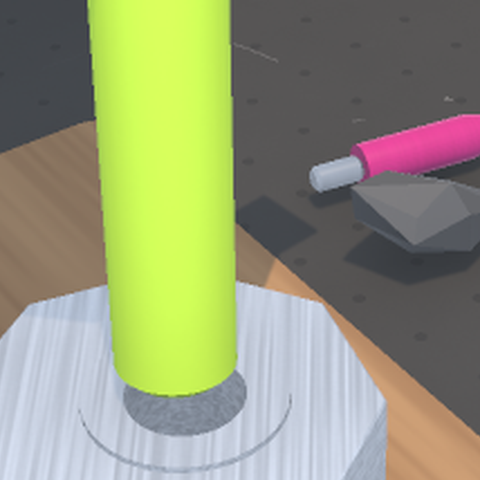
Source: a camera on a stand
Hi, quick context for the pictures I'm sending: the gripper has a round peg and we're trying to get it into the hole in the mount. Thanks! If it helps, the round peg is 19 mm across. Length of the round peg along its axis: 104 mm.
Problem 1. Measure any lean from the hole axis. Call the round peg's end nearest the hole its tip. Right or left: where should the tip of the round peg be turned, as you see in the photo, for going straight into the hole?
right
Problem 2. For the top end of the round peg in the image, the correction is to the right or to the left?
left
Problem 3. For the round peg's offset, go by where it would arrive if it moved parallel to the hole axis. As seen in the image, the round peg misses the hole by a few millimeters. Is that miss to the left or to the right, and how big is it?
To the left, 1.1 mm
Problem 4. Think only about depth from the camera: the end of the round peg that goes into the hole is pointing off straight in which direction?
Toward the camera
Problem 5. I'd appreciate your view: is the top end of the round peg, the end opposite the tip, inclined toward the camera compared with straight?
No
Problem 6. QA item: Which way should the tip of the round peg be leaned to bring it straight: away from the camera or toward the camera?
The tip should be leaned 5° away from the camera.
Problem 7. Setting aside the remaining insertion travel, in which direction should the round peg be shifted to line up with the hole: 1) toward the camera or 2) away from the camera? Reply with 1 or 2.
1
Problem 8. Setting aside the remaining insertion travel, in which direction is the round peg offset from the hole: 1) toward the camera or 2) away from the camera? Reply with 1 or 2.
2
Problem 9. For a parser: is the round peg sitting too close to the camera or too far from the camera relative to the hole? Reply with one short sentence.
It is too far from the camera.
